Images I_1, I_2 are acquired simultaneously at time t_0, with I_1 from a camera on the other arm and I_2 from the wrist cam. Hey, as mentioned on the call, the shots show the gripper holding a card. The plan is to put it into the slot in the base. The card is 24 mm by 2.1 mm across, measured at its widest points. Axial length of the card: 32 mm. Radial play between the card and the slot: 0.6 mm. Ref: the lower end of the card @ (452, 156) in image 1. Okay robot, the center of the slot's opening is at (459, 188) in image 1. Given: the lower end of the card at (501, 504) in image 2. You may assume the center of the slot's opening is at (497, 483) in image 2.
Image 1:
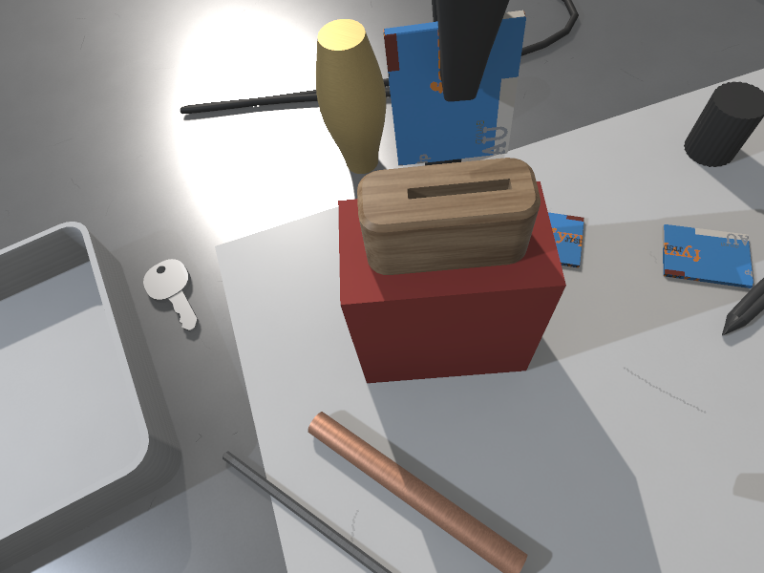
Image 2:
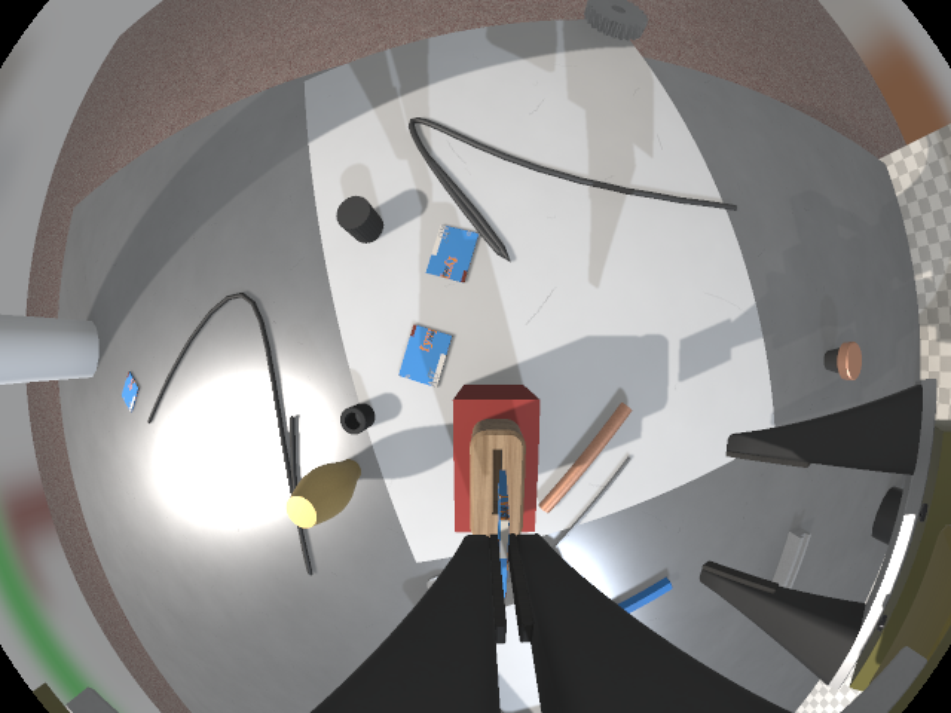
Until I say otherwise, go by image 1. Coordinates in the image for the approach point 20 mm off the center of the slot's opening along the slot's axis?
(463, 127)

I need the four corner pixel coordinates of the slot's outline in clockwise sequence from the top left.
(407, 188), (509, 178), (512, 189), (408, 199)

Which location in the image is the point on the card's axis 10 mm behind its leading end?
(452, 122)

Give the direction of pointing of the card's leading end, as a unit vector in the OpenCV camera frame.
[0.11, 0.49, 0.87]

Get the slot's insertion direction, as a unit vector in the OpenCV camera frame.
[0.08, 0.47, 0.88]

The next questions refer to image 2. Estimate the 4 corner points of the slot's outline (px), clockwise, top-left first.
(492, 449), (502, 449), (501, 514), (492, 514)

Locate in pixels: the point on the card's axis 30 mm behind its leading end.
(503, 557)

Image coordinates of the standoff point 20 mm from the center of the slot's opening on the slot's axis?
(499, 507)

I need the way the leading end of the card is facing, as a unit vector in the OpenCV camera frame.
[0.06, -0.04, 1.00]

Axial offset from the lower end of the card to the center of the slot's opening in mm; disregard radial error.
12.8 mm

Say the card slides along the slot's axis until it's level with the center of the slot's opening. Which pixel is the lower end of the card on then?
(500, 489)

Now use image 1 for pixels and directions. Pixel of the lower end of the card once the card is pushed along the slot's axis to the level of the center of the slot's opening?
(450, 193)

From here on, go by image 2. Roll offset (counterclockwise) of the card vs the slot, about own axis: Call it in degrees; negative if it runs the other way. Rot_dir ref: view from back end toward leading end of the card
0

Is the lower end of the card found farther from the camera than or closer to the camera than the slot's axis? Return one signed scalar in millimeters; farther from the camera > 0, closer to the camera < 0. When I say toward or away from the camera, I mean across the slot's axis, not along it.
2.4

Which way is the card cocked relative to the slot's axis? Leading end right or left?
right

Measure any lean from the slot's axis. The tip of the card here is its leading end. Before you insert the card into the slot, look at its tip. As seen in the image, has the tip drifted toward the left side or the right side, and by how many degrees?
The right side, 2 degrees

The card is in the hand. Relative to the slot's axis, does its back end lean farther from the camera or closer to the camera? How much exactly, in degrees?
farther, 1°

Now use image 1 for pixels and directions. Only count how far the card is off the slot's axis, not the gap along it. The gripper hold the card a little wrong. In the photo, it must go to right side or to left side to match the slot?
Right side

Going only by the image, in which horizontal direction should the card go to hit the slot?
Rightward

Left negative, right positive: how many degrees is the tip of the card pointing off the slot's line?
2°
